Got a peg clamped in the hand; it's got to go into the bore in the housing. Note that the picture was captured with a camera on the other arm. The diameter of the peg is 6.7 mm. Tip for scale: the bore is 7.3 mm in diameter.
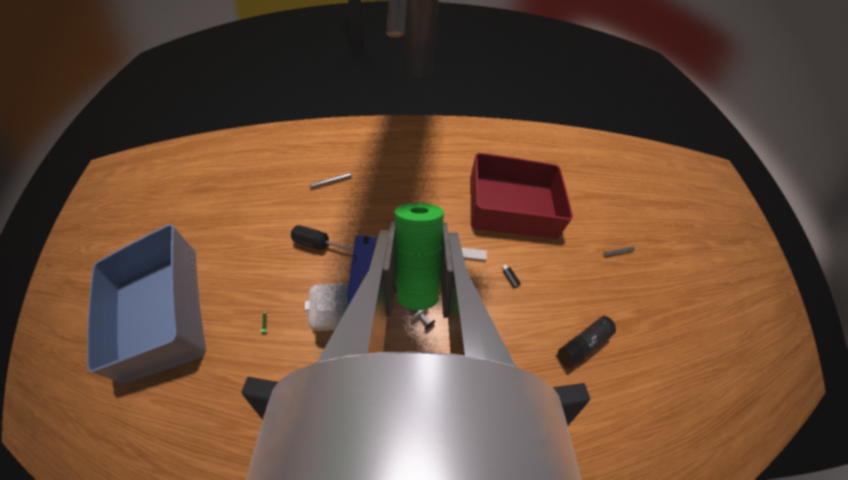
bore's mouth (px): [419, 210]
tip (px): [395, 36]
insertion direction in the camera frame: [-0.02, 0.90, 0.43]
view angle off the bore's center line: 70°
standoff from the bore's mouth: 67 mm
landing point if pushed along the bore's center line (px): [394, 205]
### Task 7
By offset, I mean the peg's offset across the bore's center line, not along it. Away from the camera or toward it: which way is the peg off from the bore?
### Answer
away
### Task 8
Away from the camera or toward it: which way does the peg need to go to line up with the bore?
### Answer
toward
